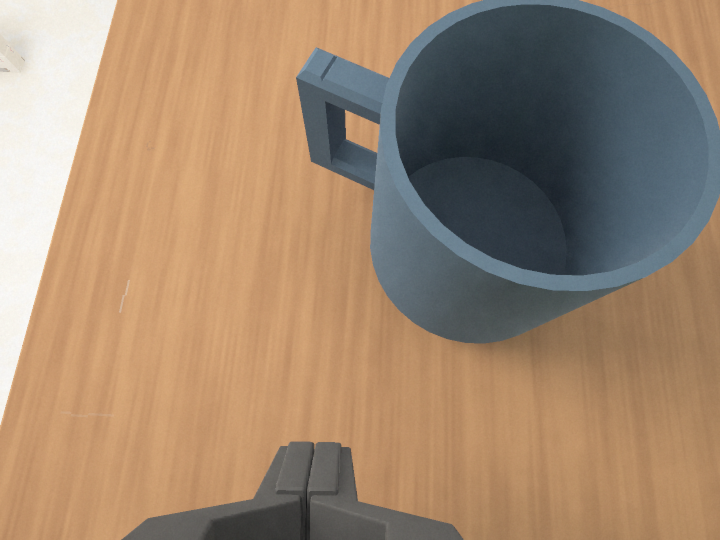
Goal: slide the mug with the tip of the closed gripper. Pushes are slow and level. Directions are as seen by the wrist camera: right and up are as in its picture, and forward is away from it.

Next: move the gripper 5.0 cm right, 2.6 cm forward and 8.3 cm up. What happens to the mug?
It slides along with almost no turn.

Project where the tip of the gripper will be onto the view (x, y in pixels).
(483, 178)

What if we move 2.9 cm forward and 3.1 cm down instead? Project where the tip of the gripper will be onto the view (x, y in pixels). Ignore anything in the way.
(323, 537)

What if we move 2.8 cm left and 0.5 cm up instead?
(205, 462)

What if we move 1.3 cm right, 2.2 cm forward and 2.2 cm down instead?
(364, 521)
